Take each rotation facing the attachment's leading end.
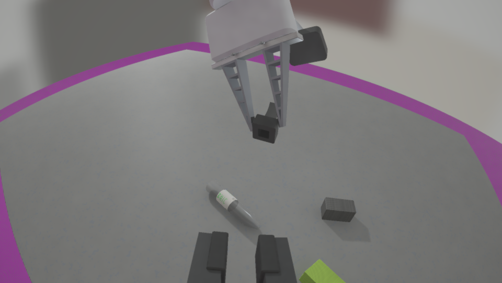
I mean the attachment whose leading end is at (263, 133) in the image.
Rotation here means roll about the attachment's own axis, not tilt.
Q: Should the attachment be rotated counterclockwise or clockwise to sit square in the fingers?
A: counterclockwise

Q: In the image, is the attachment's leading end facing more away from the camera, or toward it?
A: toward

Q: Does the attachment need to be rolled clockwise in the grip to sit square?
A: no
